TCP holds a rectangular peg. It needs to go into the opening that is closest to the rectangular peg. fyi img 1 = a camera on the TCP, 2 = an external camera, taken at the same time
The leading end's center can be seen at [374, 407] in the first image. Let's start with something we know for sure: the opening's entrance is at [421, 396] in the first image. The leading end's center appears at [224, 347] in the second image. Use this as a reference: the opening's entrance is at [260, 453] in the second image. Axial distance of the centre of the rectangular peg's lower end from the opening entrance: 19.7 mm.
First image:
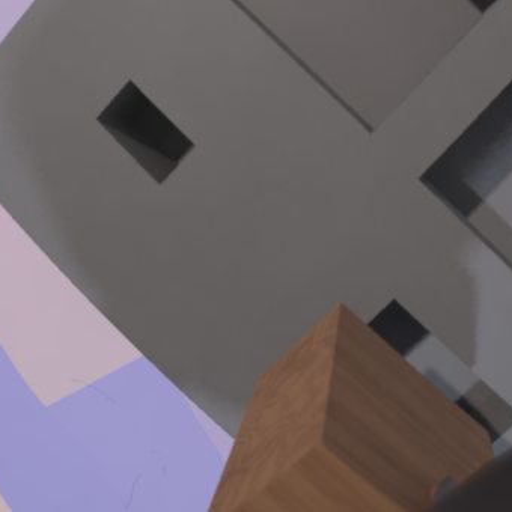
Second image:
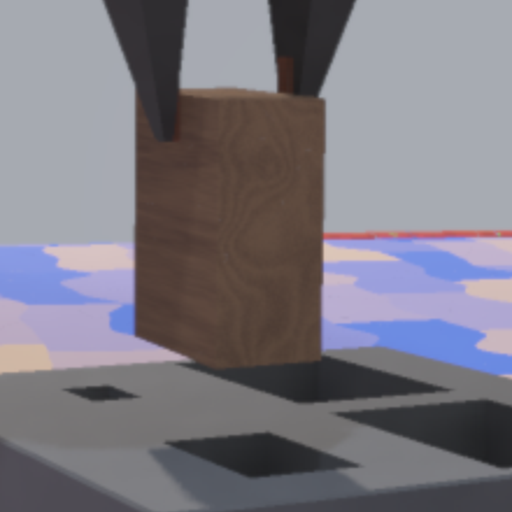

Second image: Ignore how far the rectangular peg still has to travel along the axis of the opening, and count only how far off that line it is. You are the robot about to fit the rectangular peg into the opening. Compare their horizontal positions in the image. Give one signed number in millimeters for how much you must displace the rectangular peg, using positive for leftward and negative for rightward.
-7 mm
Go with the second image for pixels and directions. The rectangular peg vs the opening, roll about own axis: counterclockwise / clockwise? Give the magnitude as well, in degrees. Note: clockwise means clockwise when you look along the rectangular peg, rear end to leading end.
0°
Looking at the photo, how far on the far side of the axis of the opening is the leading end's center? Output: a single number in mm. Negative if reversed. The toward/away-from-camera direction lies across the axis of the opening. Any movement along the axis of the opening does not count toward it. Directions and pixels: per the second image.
10
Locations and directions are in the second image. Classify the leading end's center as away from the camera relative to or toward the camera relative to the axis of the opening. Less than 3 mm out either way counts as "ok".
away
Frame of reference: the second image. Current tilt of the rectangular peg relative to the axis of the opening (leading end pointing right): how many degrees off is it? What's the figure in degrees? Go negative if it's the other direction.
-1
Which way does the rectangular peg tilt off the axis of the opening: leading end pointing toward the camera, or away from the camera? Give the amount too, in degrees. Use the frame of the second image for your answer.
2° away
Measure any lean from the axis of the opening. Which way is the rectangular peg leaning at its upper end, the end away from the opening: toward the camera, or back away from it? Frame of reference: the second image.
Toward the camera
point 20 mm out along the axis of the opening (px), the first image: [425, 438]
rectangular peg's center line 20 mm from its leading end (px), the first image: [374, 461]
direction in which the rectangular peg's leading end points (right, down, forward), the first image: [0.10, -0.05, 0.99]
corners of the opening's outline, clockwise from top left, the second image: [161, 442], [268, 431], [365, 466], [250, 478]
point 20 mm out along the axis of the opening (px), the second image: [260, 353]
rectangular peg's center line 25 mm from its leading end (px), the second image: [226, 224]
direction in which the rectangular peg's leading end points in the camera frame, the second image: [-0.02, 0.99, 0.11]
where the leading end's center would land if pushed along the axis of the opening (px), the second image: [224, 445]
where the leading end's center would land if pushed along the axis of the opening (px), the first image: [376, 369]
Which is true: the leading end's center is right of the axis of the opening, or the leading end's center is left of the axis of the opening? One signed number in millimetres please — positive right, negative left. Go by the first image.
-10
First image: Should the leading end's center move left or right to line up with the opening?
right
